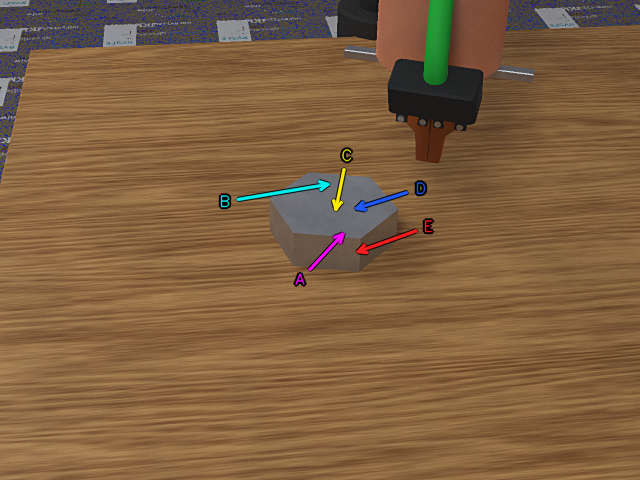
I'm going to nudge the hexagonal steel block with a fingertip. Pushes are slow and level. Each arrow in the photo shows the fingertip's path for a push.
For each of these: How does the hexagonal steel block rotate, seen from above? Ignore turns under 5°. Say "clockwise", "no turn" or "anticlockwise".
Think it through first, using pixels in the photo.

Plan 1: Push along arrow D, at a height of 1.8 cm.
Center of mass: [333, 220]
Path: [406, 192] to [356, 208]
The line of the push goes through the center of mass.
That leaves almost no lever to turn it.
Answer: no turn
